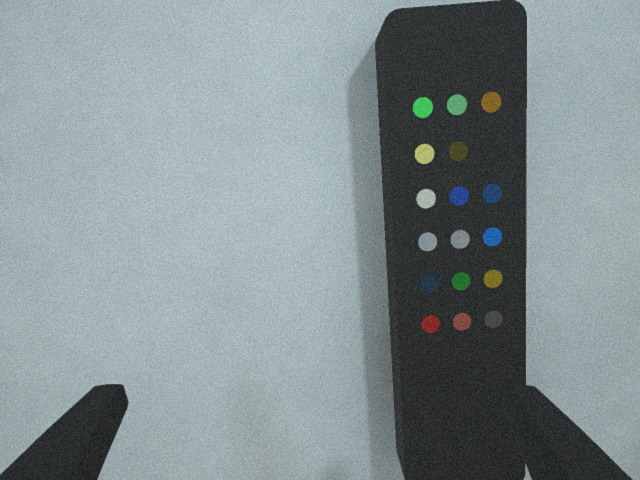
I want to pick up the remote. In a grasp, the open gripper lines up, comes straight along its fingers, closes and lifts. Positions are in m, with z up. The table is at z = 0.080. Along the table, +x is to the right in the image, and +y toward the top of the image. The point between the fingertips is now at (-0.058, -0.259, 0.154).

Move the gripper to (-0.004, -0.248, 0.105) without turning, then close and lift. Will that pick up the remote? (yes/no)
no

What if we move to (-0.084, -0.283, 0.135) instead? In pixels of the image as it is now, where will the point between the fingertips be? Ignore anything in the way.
(232, 432)

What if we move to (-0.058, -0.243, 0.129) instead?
(315, 303)

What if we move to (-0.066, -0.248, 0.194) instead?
(262, 460)

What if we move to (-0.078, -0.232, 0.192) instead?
(184, 359)

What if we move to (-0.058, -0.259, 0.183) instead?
(315, 473)

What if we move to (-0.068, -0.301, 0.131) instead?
(284, 474)

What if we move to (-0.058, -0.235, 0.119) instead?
(315, 270)
